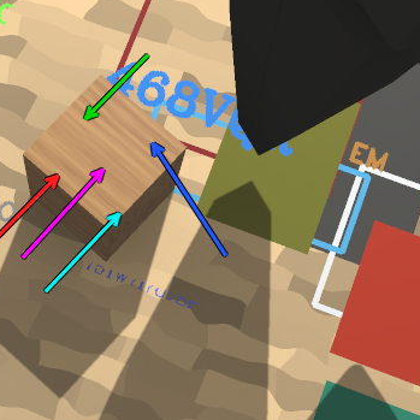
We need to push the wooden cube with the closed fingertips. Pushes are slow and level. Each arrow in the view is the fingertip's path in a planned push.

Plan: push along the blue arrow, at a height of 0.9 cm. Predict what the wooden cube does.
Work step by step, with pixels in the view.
The push goes from (225, 254) to (153, 144).
In the view, it goes mostly up.
The center of mass is at (103, 172). Projected to the push's height, it's at (102, 183).
The push's line passes right of the center of mass.
Pushing up, right of the center of mass, turns it counterclockwise.
Answer: It slides, and turns counterclockwise by about 50° (seen from above).
